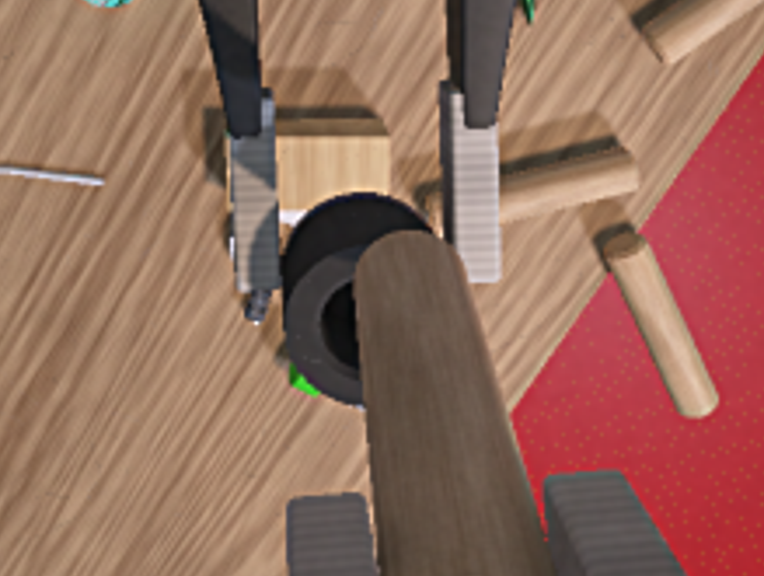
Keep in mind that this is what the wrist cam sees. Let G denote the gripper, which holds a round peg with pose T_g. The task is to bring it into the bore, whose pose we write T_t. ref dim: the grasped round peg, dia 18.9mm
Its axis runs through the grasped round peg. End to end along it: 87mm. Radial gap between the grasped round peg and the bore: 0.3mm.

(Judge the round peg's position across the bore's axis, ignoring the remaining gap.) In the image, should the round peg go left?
Yes
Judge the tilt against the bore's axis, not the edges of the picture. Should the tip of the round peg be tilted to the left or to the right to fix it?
The tip should be tilted to the left.
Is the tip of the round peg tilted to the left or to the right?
The tip is tilted to the right.
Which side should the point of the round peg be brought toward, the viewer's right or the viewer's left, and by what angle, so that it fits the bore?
The viewer's left, 2°
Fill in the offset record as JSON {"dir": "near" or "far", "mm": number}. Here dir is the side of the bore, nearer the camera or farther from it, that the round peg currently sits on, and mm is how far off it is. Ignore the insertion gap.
{"dir": "near", "mm": 14.4}
